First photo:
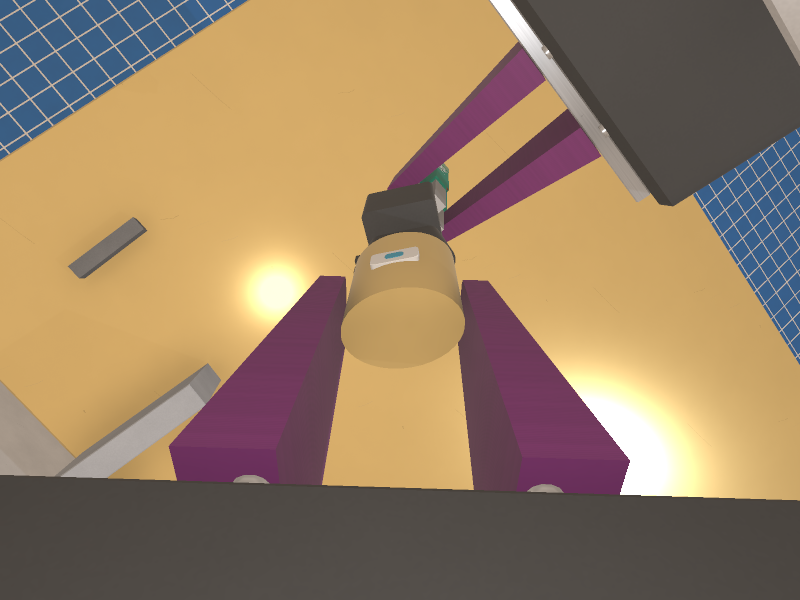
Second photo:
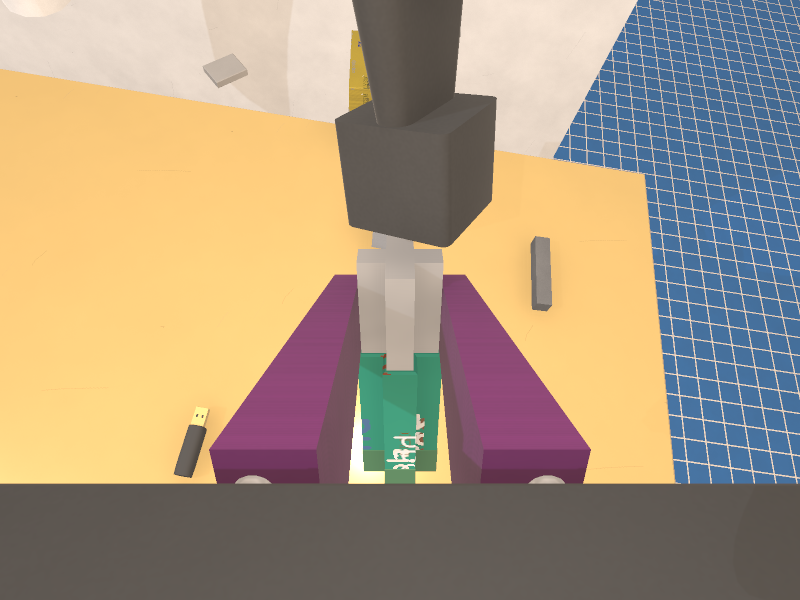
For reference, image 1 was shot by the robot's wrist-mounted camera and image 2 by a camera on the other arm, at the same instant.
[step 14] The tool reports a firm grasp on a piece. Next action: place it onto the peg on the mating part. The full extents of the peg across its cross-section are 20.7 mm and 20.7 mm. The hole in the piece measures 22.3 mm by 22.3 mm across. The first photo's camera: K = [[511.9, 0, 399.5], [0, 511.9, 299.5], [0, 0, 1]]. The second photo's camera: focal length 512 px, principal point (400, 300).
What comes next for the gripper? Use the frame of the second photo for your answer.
Swing the piece's back end 4° to the right, pivoting on its leading end. Roll it 30° anticlockwise, as seen from its back end. Move the piece 0.0051 m to the left and 0.0032 m nearer to the camera. Then slide it straight on.
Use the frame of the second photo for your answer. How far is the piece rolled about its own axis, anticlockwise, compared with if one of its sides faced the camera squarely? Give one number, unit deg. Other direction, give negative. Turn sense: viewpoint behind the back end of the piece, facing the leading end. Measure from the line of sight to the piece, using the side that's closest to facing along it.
-29
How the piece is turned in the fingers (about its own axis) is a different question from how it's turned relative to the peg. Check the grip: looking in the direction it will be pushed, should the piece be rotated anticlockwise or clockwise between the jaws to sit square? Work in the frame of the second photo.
It should be rotated clockwise between the jaws.
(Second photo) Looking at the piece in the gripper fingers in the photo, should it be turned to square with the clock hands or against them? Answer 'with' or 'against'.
with
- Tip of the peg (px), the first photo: (421, 216)
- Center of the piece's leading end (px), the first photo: (405, 219)
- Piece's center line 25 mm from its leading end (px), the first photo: (404, 242)
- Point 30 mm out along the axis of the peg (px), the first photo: (417, 240)
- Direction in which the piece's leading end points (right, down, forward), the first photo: [0.02, -0.46, 0.89]
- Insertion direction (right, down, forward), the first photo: [0.08, -0.43, 0.90]
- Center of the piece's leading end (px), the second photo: (421, 212)
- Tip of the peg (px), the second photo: (400, 255)
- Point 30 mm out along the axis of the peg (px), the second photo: (400, 131)
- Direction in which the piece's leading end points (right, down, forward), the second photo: [0.06, 0.80, 0.59]
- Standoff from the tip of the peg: 0.0100 m
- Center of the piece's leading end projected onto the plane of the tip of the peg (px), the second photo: (420, 249)
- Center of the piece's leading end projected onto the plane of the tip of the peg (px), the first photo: (407, 212)
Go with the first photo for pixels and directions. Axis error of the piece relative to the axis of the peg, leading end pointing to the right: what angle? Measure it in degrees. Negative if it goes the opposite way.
-4
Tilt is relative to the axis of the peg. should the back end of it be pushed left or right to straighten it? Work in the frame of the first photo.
left
